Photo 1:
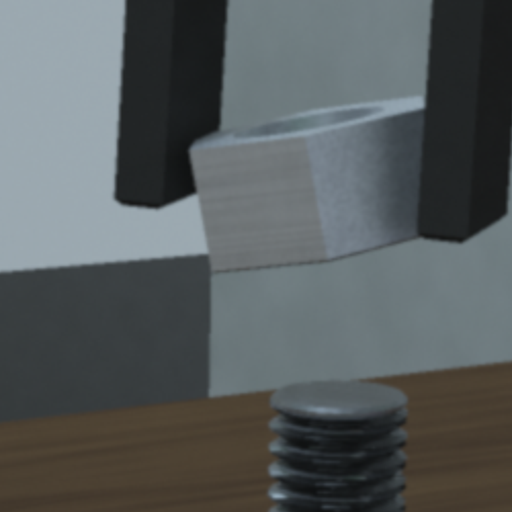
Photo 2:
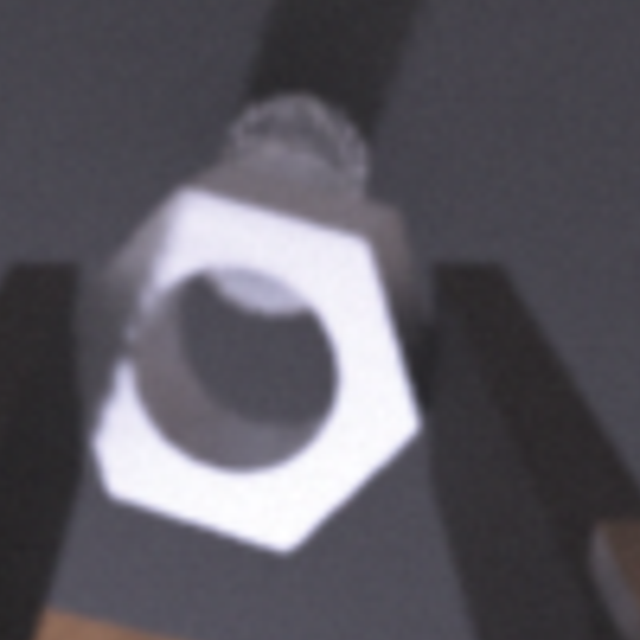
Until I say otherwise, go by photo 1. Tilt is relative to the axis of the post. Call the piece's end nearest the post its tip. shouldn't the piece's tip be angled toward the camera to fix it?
no
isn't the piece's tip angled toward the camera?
yes
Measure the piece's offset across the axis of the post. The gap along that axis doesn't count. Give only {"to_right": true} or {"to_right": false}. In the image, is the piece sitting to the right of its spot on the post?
{"to_right": false}
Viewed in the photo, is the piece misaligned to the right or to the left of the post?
Left
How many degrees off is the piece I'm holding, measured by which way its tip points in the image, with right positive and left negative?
11.4°
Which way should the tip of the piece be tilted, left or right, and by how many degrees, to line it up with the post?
Left, 11.4 degrees
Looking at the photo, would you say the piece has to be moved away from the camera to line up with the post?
Yes
